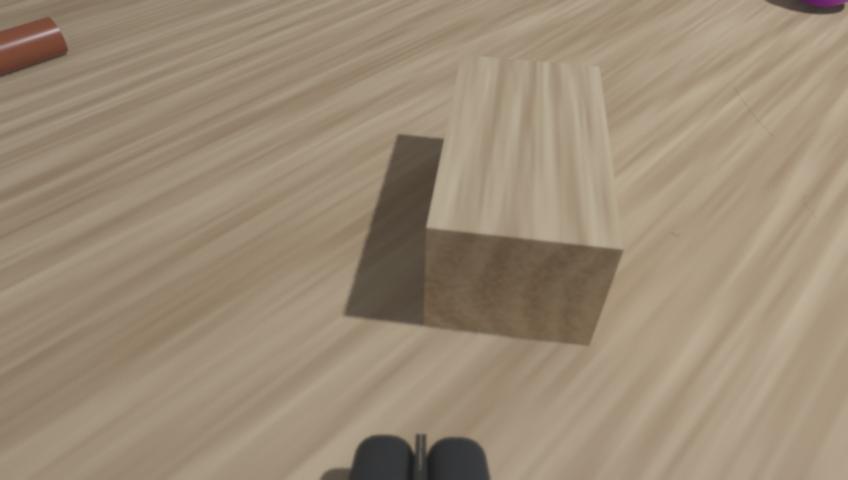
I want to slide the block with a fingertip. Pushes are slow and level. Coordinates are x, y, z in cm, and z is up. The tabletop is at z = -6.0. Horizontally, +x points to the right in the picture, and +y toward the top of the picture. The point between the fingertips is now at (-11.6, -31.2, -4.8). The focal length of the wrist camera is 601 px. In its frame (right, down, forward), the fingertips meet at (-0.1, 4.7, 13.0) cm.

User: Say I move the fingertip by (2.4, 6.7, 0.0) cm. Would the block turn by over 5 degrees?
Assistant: No.

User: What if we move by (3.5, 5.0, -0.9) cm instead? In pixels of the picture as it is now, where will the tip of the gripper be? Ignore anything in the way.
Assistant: (543, 304)

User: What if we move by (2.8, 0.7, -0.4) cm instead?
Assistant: (541, 436)
